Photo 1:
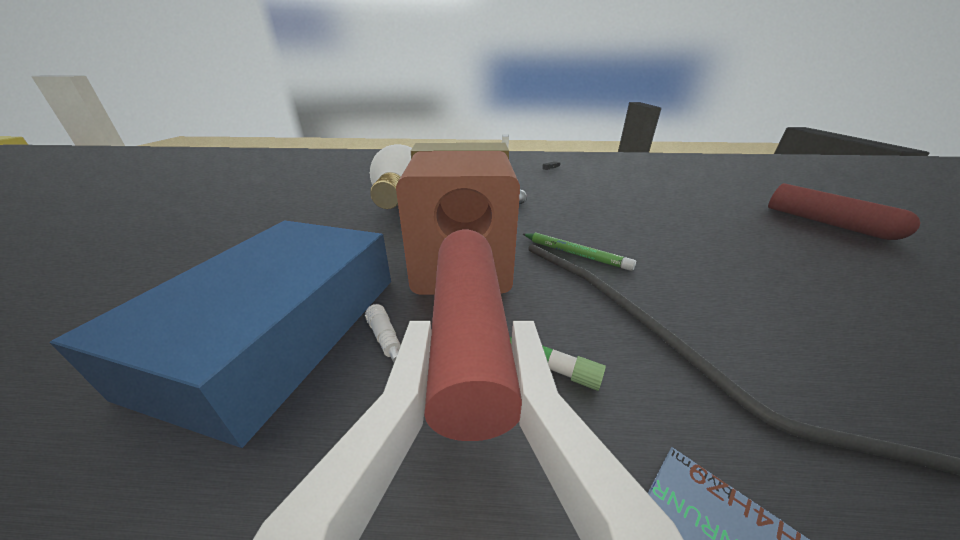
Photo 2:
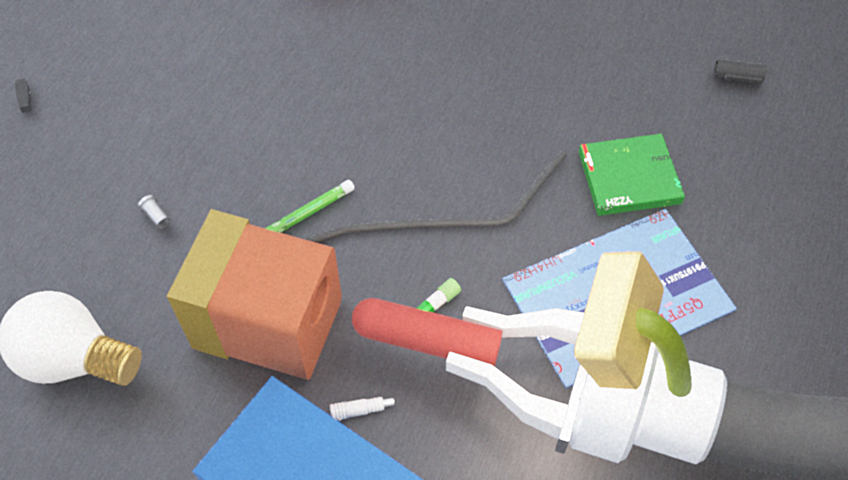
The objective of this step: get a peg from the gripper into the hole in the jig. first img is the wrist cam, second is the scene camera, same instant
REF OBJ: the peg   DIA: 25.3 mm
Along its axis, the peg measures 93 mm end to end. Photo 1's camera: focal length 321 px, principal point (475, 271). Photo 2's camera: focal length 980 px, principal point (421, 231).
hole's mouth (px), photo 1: (464, 217)
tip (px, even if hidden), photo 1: (464, 244)
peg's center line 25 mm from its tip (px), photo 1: (466, 271)
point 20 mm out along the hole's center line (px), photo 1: (464, 234)
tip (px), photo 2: (353, 313)
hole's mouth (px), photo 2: (320, 301)
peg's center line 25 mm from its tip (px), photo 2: (391, 323)
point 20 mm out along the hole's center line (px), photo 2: (350, 309)
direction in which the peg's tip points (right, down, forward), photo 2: [-0.96, -0.23, 0.15]
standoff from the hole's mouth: 21.4 mm
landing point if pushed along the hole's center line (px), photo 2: (321, 304)
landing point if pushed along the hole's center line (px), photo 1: (464, 226)

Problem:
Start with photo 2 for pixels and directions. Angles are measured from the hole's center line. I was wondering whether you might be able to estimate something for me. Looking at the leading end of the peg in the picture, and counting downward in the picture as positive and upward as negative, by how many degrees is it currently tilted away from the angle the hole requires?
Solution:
+1.7°

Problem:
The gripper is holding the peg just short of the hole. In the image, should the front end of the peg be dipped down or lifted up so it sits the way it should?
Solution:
up

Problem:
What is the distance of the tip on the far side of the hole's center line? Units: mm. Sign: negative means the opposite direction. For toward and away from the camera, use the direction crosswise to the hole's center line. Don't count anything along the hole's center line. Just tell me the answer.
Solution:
+4.6

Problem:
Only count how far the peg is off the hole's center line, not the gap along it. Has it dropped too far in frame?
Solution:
Yes

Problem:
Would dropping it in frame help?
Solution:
No
